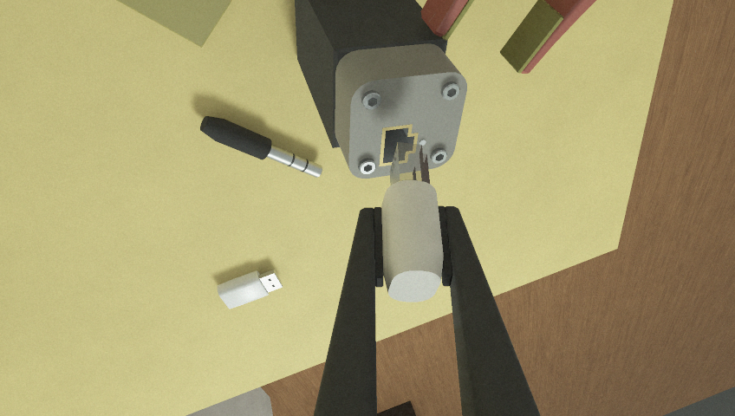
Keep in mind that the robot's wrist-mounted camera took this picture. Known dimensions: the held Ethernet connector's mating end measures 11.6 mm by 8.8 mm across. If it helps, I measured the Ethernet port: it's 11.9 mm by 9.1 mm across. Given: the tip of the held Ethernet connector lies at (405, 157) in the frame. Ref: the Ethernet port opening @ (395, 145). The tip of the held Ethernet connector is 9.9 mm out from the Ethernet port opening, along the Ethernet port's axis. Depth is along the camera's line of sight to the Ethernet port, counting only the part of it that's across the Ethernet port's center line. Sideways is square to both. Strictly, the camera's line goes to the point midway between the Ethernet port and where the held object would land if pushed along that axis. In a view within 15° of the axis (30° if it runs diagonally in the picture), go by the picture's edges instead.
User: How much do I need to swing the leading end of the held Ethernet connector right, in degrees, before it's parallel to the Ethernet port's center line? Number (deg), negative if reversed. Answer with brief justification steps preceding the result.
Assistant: Leading end at (405, 157)
30 mm back along its center line: (411, 249)
If it were straight, that would be at (447, 234)
The difference has a component of 38.5 px left
At about 4.21 px/mm, that's 38.5 / 4.21 = 9.1 mm
Its tail end leans asin(9.1 / 30) = 18° that way, so its leading end points right
Answer: -18

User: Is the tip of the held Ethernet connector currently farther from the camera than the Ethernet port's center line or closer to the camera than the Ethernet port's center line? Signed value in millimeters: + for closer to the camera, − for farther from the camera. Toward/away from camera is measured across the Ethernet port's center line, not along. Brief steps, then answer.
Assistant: Leading end at (405, 157), Ethernet port at (395, 145)
Gap along the axis ≈ 9.9 mm
Pushed straight in, it lands at (393, 136)
Its miss has a component of 8.8 px closer to the camera
Scale that way ≈ 2.58 px/mm
Offset = 8.8 / 2.58 = 3.4 mm
Answer: 3.4

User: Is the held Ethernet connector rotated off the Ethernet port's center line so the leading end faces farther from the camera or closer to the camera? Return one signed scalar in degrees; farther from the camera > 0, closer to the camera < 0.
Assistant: 0
